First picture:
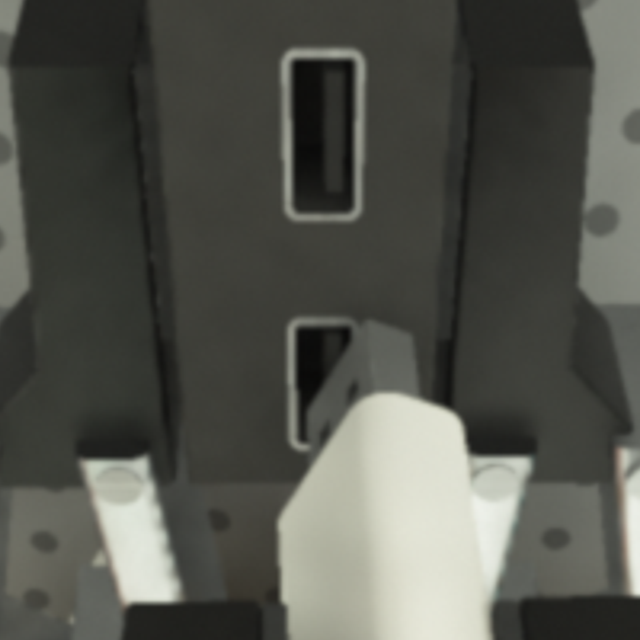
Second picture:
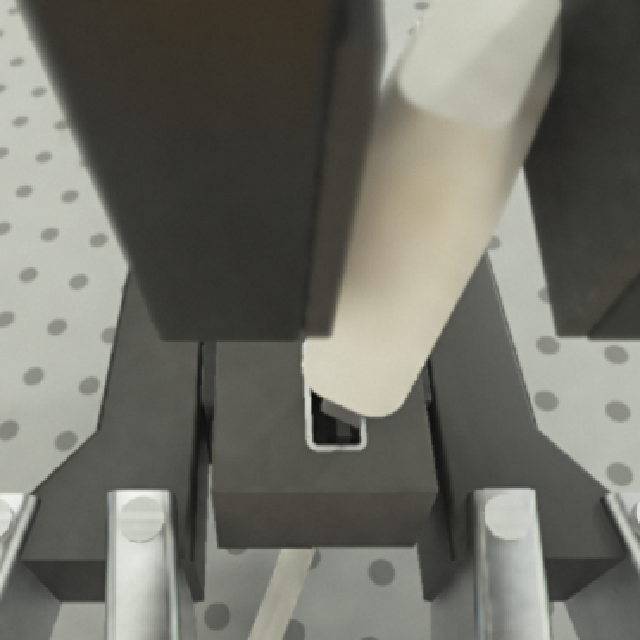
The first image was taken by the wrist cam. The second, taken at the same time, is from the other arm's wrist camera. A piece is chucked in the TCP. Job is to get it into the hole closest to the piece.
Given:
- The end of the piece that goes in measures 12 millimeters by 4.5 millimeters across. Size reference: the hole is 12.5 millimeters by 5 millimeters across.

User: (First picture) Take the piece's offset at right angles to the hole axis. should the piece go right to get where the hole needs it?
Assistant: no
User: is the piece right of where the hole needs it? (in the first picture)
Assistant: yes
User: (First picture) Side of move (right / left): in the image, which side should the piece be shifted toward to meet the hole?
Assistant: Left
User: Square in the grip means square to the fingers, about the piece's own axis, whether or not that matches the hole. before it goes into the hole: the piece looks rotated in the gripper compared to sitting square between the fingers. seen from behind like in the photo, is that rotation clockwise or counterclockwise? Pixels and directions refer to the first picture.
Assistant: clockwise
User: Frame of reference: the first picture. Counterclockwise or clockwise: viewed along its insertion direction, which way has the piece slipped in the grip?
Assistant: It has slipped clockwise in the grip.
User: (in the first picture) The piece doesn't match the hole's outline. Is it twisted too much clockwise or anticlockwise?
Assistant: clockwise
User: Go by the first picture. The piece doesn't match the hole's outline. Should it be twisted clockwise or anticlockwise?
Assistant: anticlockwise
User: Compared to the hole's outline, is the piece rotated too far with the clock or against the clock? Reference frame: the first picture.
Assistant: with
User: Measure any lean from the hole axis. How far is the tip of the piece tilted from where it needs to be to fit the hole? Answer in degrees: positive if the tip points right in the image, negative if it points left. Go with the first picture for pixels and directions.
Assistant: -1.6°
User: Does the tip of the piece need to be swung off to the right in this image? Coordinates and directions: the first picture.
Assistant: Yes.
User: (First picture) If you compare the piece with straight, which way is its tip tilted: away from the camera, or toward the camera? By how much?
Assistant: Toward the camera, 8.6 degrees
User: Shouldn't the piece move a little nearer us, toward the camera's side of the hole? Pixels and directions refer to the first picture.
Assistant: No
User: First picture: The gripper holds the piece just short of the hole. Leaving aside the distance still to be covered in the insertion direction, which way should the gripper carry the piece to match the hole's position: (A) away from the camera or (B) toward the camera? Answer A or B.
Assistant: A
